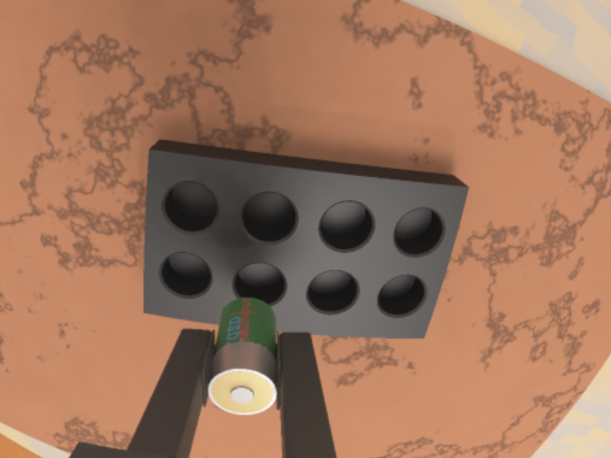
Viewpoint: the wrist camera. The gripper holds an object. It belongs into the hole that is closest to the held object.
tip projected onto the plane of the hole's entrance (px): (250,286)
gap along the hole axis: 30.9 mm
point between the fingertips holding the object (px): (245,349)
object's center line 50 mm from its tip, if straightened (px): (242,393)
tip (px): (248,319)
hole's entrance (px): (259,286)
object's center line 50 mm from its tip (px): (242,393)

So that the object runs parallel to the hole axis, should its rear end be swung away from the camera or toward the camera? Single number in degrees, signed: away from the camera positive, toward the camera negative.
0

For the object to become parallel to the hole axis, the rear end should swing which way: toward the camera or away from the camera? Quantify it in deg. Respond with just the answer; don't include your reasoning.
0°
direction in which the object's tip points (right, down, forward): [0.00, -0.18, 0.98]
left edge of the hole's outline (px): (234,284)
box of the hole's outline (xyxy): [234, 264, 284, 306]
